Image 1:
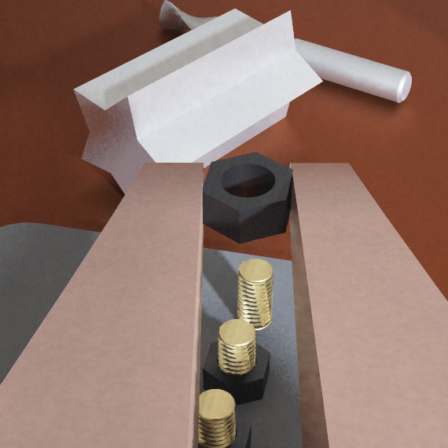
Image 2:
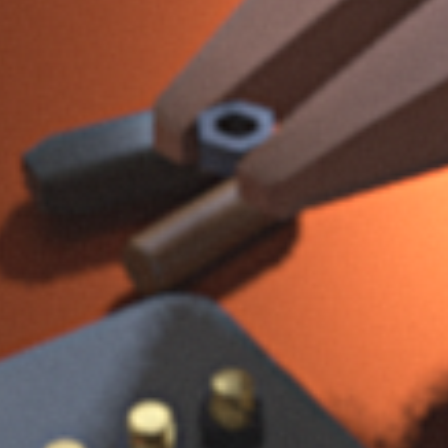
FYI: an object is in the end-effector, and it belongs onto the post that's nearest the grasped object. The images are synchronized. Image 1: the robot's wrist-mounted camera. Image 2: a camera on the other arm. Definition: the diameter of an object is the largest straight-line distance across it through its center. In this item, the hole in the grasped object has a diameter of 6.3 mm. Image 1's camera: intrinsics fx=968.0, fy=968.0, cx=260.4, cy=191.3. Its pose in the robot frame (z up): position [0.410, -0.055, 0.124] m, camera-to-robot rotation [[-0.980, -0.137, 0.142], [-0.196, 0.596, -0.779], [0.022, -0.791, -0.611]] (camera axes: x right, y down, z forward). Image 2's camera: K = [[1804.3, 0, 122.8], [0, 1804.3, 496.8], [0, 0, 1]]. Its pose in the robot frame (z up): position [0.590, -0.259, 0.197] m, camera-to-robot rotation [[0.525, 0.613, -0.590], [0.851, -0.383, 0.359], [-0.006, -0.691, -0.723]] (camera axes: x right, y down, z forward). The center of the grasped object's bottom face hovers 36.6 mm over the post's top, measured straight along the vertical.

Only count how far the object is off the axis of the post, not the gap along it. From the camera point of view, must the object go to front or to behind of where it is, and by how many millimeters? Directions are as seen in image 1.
To behind, 2.6 mm
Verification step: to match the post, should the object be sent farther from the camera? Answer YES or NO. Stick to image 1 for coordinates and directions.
YES
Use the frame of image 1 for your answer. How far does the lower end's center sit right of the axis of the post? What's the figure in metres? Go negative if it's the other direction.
0.0042
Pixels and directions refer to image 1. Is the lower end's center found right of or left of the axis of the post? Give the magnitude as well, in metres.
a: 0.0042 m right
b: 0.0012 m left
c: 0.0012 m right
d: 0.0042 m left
a
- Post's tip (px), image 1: (215, 403)
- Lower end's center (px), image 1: (248, 214)
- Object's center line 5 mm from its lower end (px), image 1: (247, 180)
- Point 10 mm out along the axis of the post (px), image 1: (214, 355)
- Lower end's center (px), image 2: (234, 156)
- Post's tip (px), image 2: (233, 381)
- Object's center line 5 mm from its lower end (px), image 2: (236, 125)
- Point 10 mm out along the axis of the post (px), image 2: (236, 330)
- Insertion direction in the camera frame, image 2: [0.01, 0.69, 0.72]
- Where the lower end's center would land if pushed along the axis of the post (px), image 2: (224, 359)
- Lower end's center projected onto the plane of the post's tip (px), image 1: (244, 417)
